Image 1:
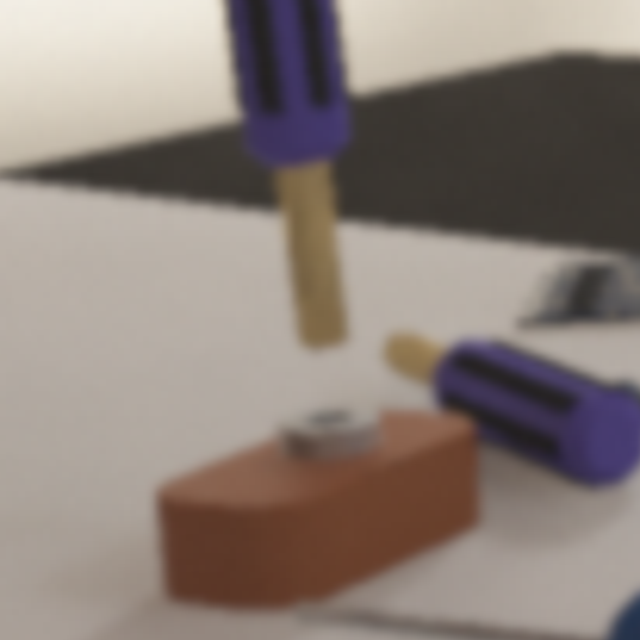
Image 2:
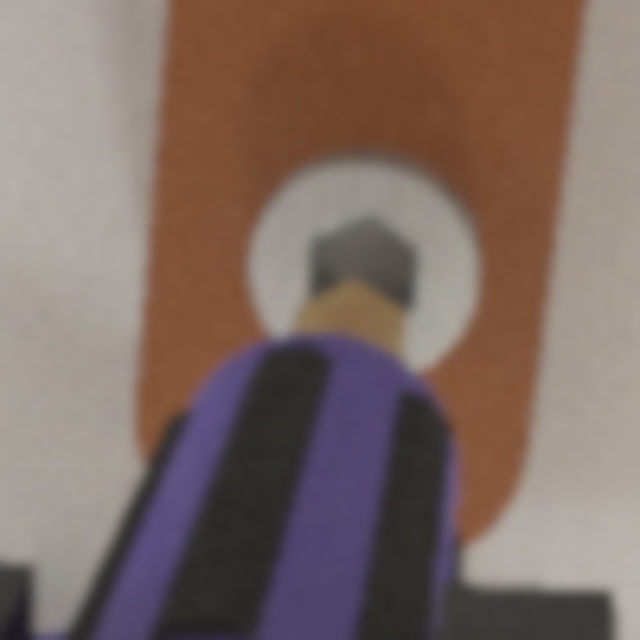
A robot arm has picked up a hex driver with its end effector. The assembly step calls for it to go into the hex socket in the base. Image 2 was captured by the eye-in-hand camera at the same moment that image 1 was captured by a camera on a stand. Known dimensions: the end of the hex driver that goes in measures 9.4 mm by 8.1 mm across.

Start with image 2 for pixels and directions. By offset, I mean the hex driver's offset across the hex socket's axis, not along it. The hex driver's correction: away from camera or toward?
Toward the camera.
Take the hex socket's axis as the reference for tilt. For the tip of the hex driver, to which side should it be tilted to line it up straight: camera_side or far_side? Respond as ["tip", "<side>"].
["tip", "camera_side"]
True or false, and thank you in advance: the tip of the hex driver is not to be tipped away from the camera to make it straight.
True
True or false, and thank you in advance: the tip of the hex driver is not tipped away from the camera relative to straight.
False
